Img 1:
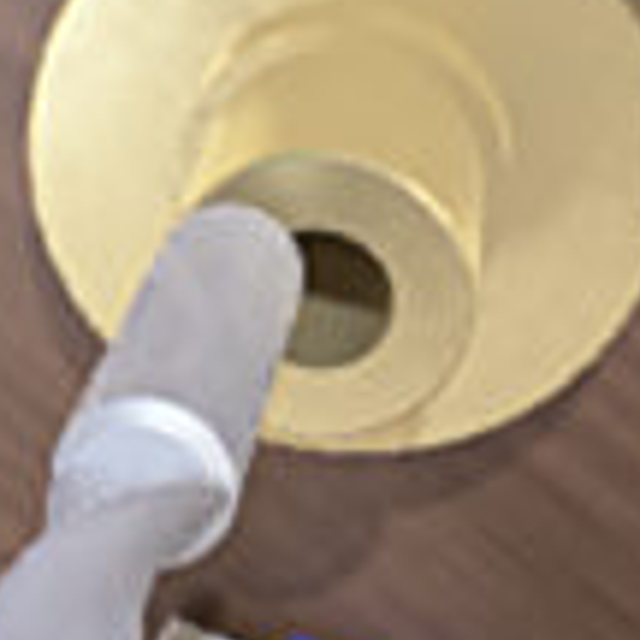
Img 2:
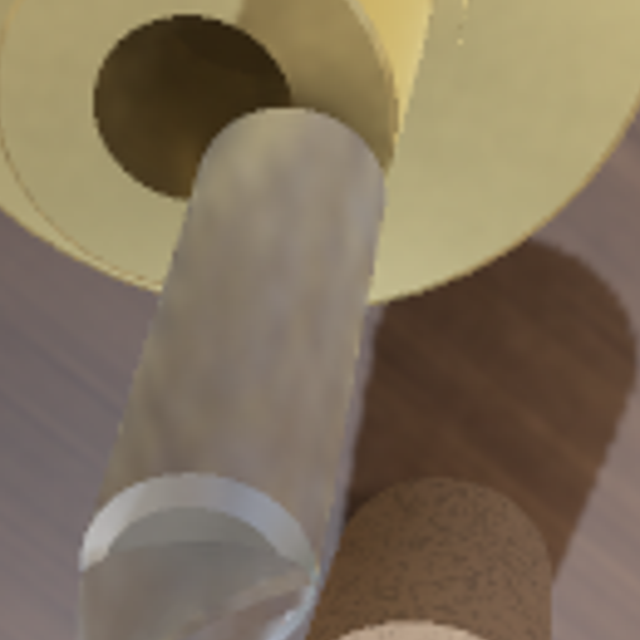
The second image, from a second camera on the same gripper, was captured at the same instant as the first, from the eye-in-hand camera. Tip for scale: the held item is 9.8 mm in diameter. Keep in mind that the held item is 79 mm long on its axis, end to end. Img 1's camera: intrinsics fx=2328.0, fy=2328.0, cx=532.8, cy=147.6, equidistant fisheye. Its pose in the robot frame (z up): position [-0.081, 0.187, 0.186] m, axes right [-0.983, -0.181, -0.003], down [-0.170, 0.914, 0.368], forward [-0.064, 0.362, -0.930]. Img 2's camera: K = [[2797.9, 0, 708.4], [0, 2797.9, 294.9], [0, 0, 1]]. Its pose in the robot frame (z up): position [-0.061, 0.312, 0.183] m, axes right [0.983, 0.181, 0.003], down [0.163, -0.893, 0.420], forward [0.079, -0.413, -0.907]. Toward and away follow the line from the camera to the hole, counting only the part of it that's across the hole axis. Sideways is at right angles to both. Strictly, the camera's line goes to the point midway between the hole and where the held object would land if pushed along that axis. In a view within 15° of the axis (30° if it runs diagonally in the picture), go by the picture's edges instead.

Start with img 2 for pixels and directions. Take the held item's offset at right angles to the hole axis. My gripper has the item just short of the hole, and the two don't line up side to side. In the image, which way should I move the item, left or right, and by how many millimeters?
Left, 6.2 mm
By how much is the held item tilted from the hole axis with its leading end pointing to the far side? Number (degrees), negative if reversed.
-5
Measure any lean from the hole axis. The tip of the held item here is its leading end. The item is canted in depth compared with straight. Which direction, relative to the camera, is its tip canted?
Toward the camera
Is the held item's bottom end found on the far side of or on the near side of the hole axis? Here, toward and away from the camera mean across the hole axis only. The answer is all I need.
far side
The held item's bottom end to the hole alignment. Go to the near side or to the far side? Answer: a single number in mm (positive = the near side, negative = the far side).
0.8
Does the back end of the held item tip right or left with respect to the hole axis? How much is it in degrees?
right, 3°
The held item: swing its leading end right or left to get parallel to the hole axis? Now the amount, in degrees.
right, 3°
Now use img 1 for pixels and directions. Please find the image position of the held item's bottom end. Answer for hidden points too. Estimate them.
[231, 269]
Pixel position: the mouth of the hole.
[317, 300]
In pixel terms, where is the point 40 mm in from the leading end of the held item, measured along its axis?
[124, 531]
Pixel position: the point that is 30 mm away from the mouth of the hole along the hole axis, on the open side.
[270, 530]
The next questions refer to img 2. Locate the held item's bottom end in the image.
[294, 182]
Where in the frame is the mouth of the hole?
[193, 109]
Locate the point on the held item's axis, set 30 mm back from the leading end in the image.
[214, 510]
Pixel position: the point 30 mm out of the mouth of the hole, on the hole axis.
[78, 362]
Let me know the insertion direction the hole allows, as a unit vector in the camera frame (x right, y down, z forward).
[0.00, -0.42, 0.91]
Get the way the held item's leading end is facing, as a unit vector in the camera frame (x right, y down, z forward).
[-0.01, -0.50, 0.86]
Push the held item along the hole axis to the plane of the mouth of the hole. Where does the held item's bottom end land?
[299, 166]
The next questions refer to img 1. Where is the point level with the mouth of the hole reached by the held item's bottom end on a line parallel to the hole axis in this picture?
[235, 256]
